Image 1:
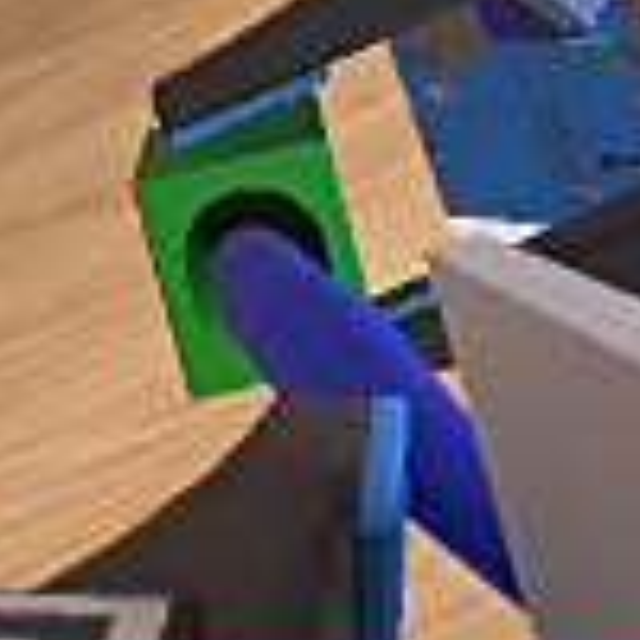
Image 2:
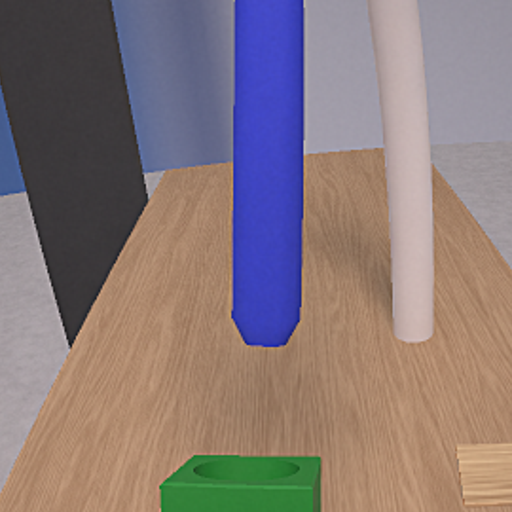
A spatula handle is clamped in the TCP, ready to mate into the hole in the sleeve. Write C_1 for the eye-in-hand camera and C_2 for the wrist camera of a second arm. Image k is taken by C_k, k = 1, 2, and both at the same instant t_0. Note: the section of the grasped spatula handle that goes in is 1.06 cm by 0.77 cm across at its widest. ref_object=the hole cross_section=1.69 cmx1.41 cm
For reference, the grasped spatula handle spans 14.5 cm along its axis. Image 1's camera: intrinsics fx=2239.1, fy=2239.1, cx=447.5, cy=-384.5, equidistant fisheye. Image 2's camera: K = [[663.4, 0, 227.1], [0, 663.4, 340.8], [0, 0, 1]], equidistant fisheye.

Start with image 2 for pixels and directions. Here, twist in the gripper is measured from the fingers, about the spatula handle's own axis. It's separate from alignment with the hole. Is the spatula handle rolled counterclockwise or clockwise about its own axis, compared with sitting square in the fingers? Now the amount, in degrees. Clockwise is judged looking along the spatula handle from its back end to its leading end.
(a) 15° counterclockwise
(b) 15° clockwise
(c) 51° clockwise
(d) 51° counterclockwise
a

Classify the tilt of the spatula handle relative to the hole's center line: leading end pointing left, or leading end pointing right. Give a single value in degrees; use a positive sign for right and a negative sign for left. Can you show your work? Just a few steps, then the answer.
Leading end at [265, 343]
30 mm back along its center line: [268, 147]
If it were straight, that would be at [259, 151]
The difference has a component of 8.0 px right
At about 6.53 px/mm, that's 8.0 / 6.53 = 1.2 mm
Its back end leans asin(1.2 / 30) = 2° that way, so its leading end points left
=> -2

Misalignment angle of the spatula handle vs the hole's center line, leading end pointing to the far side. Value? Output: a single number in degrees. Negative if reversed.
8

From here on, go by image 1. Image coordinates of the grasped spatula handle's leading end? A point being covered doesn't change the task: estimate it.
[251, 280]

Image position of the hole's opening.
[258, 271]

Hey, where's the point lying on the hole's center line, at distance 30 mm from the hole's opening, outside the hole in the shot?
[261, 345]

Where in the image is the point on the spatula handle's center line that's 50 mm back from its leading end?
[339, 369]

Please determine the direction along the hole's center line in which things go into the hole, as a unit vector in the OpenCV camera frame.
[-0.09, 0.08, 0.99]

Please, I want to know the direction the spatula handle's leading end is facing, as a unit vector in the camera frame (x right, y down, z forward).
[-0.20, 0.17, 0.96]

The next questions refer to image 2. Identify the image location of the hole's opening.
[246, 469]

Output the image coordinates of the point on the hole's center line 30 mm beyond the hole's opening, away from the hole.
[241, 278]

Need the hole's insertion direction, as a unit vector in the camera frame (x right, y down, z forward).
[0.03, 1.00, 0.05]

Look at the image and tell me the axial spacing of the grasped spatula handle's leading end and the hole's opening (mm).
19.9 mm

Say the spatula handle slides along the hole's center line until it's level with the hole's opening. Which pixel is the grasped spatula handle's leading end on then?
[268, 469]

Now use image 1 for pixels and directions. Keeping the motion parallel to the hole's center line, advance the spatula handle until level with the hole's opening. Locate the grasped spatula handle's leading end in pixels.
[250, 237]

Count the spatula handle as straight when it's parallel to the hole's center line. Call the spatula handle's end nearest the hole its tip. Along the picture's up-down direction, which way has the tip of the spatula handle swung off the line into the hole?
Downward

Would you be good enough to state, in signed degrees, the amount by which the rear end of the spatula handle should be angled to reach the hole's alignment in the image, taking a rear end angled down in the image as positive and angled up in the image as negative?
+5°

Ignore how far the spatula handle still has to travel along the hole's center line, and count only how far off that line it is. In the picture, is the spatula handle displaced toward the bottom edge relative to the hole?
No
